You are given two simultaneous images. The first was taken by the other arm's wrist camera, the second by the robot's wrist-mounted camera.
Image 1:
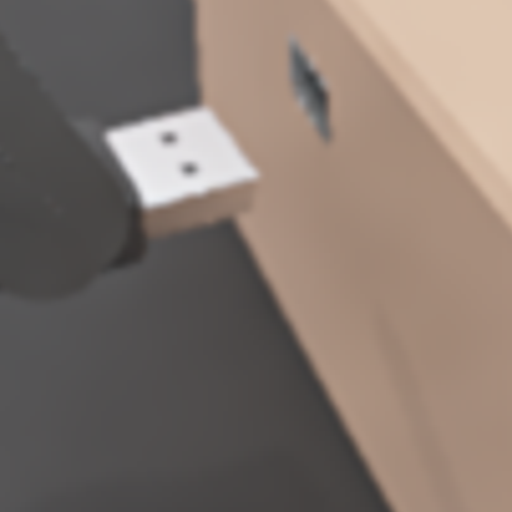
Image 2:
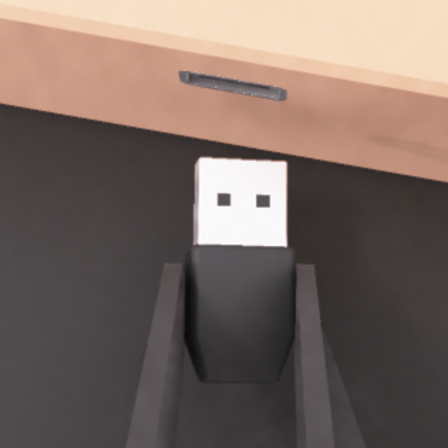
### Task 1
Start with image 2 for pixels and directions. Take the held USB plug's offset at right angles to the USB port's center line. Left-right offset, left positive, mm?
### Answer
-3.0 mm
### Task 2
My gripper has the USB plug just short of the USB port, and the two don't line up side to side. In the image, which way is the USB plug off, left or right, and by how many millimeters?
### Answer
Right, 3.0 mm
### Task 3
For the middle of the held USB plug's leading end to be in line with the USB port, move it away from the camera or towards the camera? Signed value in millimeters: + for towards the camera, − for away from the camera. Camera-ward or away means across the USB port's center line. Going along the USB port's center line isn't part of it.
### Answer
4.8
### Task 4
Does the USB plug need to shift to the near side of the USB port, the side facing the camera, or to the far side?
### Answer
near
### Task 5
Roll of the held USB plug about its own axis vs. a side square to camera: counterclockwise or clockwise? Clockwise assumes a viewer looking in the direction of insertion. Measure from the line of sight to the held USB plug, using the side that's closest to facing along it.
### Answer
Clockwise
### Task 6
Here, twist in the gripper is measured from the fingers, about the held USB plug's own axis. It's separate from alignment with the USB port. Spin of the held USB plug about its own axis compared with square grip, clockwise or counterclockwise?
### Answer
Clockwise
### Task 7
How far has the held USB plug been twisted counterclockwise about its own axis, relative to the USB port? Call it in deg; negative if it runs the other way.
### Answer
-11
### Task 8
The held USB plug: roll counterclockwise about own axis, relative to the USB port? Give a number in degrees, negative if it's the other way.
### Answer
-11
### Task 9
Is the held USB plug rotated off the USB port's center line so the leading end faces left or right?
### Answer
Left
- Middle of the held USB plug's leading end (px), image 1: [231, 157]
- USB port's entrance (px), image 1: [309, 88]
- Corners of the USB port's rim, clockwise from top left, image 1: [291, 40], [327, 91], [328, 138], [292, 85]
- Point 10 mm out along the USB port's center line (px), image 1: [213, 103]
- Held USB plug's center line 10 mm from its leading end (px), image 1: [139, 182]
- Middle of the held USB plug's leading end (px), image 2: [241, 161]
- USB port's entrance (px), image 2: [233, 85]
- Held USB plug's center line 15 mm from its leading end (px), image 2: [239, 271]
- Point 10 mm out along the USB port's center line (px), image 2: [219, 157]
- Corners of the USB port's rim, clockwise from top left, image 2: [185, 72], [280, 89], [279, 98], [187, 82]
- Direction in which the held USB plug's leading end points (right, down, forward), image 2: [0.00, -0.98, 0.19]
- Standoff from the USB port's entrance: 9.1 mm
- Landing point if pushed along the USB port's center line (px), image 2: [252, 98]
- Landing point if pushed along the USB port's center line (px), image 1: [318, 143]
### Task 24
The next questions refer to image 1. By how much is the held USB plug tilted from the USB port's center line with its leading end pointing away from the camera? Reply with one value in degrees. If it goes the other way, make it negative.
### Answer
8
